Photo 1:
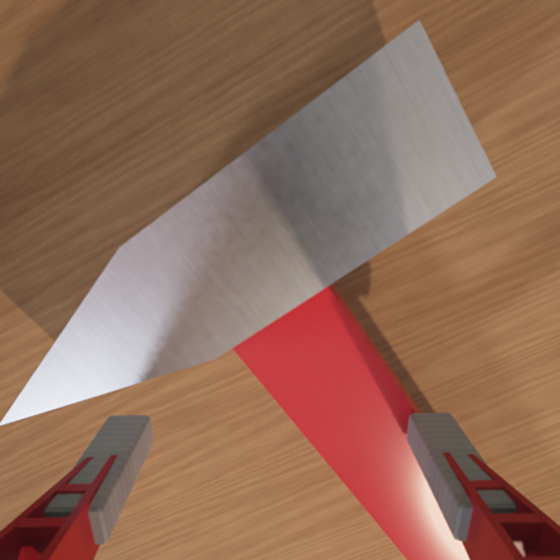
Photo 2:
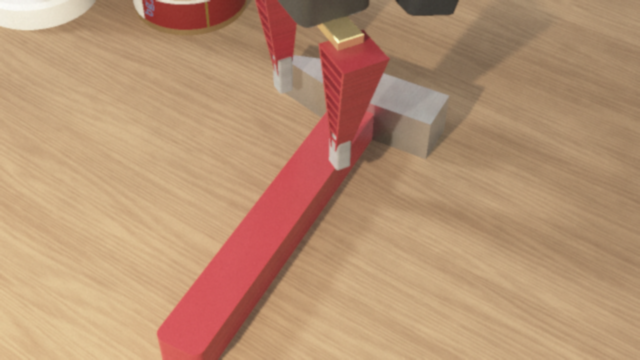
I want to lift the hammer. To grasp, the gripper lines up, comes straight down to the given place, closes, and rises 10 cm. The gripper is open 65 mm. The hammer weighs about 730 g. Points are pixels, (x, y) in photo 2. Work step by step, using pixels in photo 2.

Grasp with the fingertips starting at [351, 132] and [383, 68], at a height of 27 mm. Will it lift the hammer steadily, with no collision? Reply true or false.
Way in: clear.
The fingers overlap it by 3 mm from their tips.
Width at the pads: 30 mm
Once gripped, the pads press on it about 5° from head-on.
Weight: about 730 g
Center of mass: [361, 114], 12 mm horizontally from the middle of where it's gripped
The pads can hold that.
Answer: true
